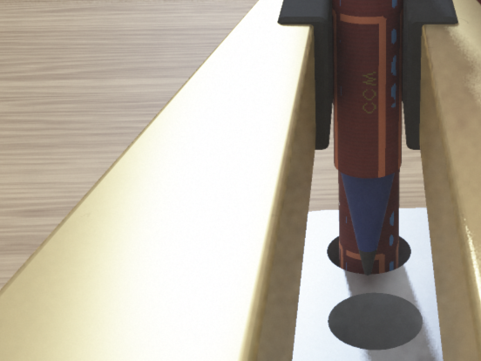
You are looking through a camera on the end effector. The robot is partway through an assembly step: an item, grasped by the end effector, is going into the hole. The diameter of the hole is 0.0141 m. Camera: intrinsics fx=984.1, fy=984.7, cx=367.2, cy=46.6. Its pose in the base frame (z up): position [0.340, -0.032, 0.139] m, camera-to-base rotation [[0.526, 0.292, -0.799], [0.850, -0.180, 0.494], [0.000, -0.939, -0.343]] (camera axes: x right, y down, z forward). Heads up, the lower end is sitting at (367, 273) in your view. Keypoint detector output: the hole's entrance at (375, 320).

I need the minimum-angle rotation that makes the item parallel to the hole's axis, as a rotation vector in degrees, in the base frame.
[0, 0, 0]

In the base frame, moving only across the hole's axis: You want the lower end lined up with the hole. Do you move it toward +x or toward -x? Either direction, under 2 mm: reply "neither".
+x

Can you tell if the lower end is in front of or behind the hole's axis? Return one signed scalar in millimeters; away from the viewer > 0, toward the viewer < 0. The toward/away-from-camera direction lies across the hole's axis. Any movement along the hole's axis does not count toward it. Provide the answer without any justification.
6.8

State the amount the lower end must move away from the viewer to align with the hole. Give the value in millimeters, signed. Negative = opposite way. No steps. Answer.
-6.8

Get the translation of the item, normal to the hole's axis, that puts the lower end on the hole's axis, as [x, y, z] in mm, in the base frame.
[6.4, -2.6, 0.0]

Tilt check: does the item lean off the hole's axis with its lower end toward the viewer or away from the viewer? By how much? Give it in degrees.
0°

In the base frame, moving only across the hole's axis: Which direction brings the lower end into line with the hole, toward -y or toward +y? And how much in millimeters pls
-y, 2.6 mm
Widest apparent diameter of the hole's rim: 95 px
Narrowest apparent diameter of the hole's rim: 57 px
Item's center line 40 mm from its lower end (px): (367, 26)
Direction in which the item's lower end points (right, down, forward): [0.00, 0.94, 0.34]
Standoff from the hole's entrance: 3.6 mm
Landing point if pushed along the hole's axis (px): (367, 293)
